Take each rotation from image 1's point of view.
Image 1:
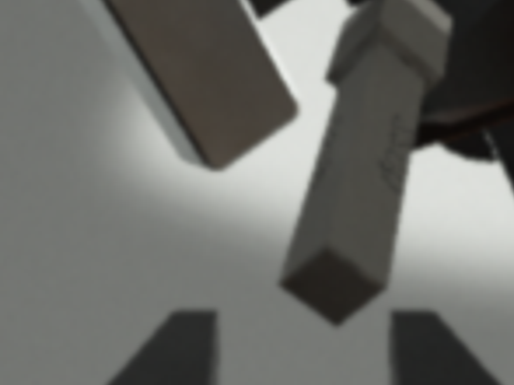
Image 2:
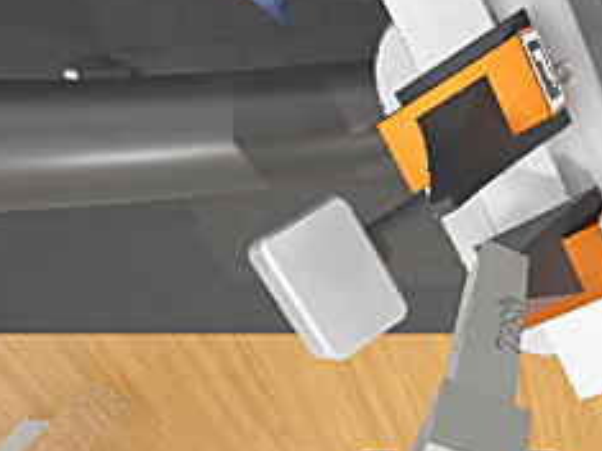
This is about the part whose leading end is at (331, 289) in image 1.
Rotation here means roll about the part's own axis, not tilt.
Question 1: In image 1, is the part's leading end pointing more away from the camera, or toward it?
toward

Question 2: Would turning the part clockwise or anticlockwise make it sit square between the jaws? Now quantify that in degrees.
21° clockwise

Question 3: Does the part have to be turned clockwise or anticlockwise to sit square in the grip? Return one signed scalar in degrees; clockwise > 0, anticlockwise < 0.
21

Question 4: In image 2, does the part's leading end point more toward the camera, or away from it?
away
